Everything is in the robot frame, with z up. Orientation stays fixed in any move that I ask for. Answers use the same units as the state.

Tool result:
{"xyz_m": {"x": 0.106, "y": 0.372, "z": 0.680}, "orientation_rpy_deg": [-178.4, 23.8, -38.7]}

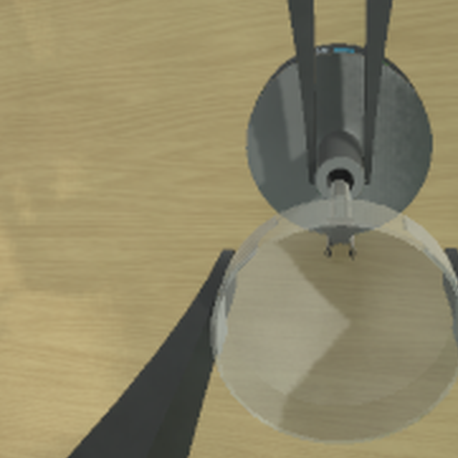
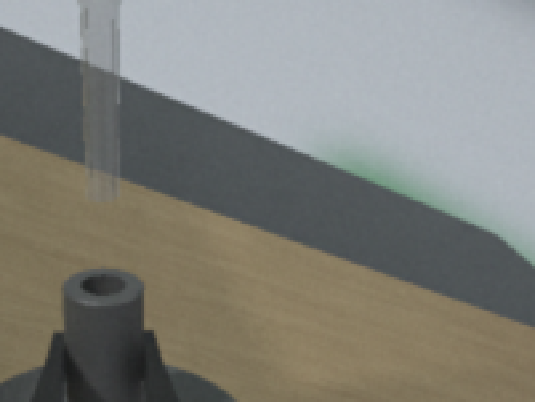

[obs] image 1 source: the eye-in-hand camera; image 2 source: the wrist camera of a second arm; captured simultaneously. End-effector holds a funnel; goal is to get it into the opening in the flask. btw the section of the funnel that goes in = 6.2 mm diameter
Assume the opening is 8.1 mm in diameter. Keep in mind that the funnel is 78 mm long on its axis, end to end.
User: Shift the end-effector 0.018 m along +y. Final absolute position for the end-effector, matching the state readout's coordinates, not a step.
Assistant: {"x": 0.106, "y": 0.390, "z": 0.680}
